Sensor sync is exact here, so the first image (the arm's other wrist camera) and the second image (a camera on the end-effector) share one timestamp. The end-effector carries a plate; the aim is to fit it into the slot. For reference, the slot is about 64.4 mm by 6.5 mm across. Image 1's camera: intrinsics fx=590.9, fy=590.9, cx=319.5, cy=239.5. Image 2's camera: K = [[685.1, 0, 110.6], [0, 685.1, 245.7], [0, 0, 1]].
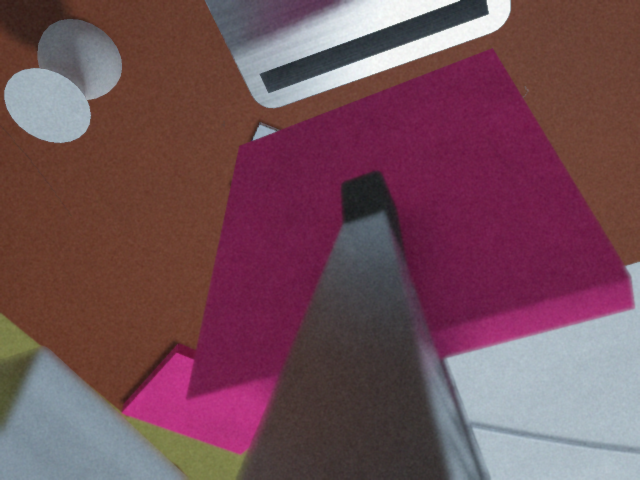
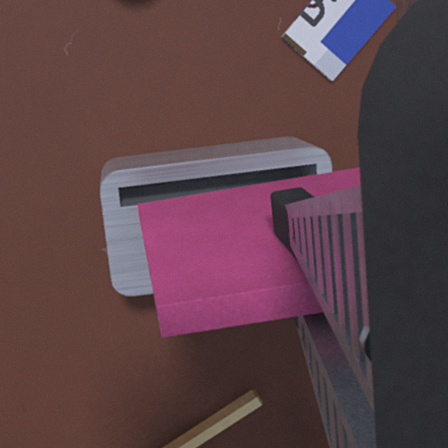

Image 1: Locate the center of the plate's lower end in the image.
(363, 110)

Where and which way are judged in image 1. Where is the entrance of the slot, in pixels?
(370, 45)

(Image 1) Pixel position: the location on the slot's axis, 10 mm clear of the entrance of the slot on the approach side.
(374, 60)

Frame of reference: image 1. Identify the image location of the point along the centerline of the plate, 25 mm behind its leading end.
(370, 165)

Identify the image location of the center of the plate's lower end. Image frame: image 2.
(251, 195)

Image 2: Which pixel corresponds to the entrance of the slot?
(217, 185)

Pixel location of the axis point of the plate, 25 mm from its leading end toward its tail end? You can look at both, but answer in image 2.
(272, 218)

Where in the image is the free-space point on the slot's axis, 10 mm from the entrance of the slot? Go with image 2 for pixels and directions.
(222, 191)

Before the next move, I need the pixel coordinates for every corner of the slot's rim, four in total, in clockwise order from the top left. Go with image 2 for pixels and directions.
(117, 187), (316, 163), (317, 183), (120, 207)

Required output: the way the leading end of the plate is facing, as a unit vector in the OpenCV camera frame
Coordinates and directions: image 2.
[-0.01, -0.29, 0.96]

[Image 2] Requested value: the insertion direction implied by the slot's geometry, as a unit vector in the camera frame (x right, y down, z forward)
[0.00, -0.26, 0.97]

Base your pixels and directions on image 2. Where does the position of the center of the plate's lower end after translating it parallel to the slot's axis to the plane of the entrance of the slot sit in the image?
(232, 178)

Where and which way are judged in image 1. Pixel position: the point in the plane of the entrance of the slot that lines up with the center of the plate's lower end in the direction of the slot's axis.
(355, 57)

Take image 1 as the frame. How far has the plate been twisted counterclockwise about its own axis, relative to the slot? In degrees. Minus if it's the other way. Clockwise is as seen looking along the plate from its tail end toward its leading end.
3

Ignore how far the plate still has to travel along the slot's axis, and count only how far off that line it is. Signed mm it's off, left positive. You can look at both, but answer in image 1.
4.8 mm

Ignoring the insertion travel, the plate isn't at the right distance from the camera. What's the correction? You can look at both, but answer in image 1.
Bring it closer to the camera.

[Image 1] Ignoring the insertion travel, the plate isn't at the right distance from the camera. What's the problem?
It's too far from the camera.

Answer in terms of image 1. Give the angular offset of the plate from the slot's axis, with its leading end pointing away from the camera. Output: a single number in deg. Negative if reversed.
2
